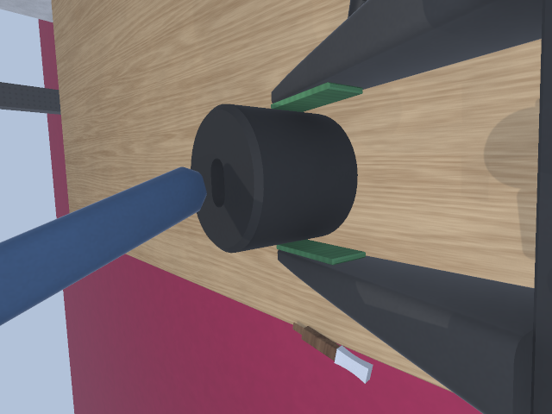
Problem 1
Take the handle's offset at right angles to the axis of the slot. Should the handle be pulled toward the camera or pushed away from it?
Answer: pushed

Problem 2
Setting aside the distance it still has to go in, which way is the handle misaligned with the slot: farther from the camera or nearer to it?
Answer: Nearer

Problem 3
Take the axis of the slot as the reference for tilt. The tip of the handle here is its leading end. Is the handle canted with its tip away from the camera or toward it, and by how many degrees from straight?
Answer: Tip away from the camera, 17°

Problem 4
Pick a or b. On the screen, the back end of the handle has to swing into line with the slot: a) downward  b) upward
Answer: b

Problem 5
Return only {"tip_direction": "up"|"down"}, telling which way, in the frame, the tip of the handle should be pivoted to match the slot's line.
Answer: {"tip_direction": "down"}

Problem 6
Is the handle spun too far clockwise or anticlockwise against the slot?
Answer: clockwise

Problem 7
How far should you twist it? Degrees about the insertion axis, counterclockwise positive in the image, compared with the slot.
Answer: +6
